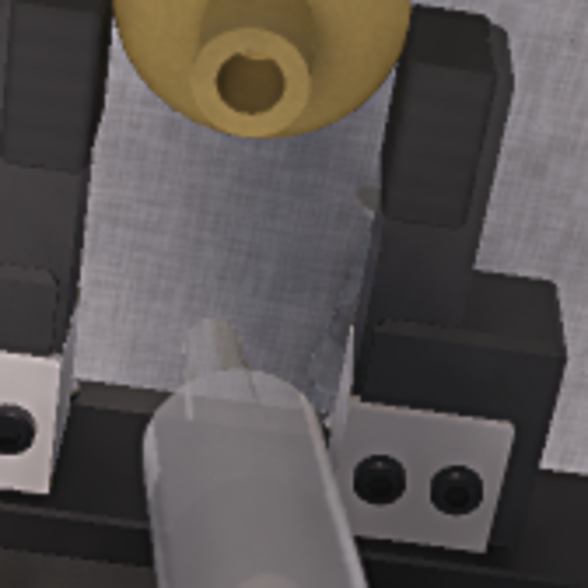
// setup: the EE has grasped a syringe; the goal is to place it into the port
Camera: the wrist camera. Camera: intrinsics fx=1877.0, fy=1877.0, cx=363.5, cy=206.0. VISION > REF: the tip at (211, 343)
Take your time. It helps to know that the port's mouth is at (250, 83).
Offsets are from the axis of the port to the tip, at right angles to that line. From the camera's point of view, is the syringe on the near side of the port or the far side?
The far side.
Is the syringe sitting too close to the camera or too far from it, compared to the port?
Too far
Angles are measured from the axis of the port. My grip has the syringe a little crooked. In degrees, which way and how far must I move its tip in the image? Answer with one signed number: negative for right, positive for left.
-9°
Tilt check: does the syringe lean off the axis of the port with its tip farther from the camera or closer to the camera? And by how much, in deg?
farther, 5°
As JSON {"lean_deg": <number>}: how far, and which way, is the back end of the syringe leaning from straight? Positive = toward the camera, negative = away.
{"lean_deg": 5}
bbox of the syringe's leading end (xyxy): [182, 317, 240, 369]
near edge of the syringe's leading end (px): (215, 317)
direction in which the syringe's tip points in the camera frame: [-0.17, -0.41, 0.90]
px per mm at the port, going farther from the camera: 10.6
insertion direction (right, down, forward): [0.00, -0.47, 0.89]
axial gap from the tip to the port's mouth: 26.3 mm
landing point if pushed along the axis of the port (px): (234, 185)
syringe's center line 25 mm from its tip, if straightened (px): (181, 550)
